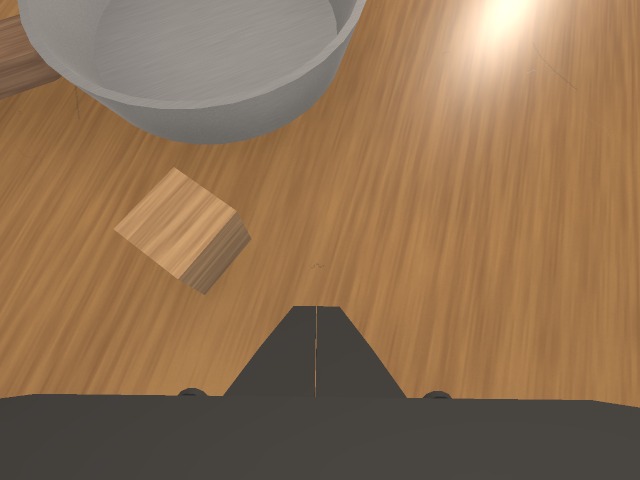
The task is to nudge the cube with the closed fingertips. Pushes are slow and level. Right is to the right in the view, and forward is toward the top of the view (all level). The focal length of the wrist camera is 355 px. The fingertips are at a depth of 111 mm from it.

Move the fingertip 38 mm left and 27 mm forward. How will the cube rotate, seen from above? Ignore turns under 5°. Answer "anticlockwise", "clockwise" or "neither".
neither

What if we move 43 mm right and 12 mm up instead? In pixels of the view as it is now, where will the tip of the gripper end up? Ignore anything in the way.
(470, 320)
